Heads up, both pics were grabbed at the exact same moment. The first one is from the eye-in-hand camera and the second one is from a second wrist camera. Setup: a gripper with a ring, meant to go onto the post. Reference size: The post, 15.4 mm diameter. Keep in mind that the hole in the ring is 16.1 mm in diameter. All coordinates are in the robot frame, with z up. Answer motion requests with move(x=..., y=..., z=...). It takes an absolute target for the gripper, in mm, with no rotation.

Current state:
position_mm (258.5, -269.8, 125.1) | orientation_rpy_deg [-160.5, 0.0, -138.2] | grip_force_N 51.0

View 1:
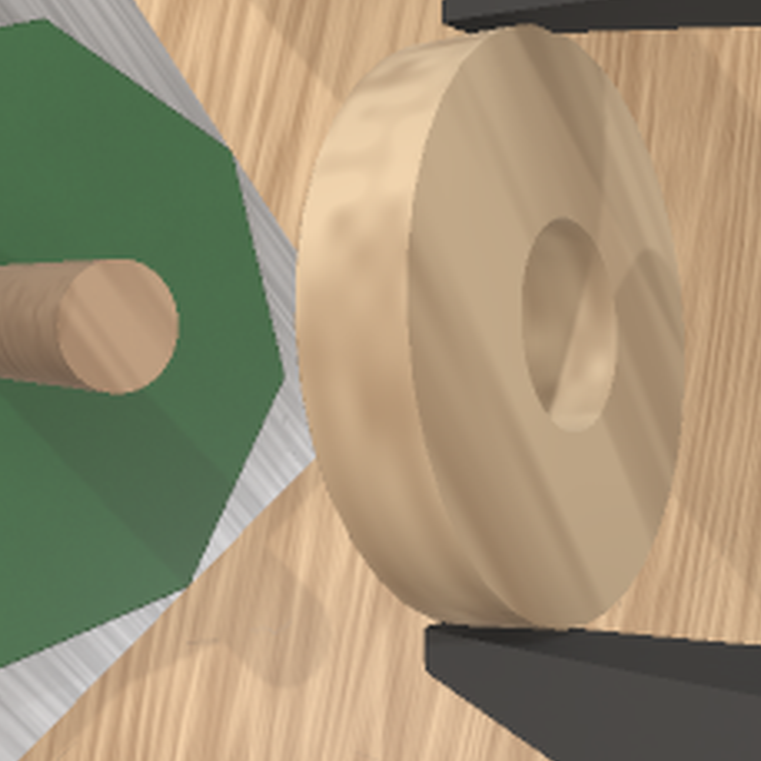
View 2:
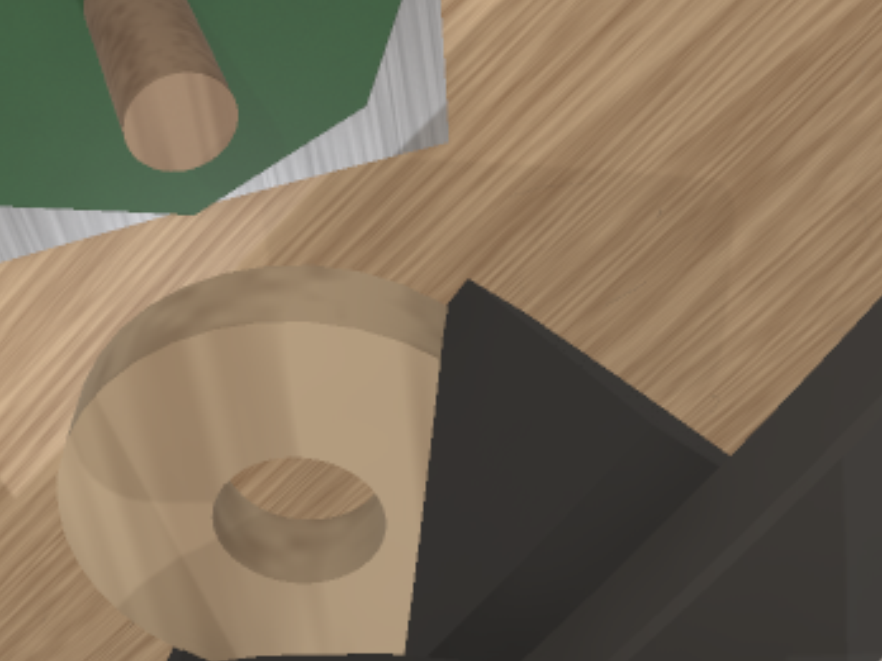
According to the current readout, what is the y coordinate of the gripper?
-269.8 mm
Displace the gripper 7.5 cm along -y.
move(x=258.5, y=-344.8, z=125.1)
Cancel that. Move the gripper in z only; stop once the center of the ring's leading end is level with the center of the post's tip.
move(x=258.5, y=-269.8, z=63.5)
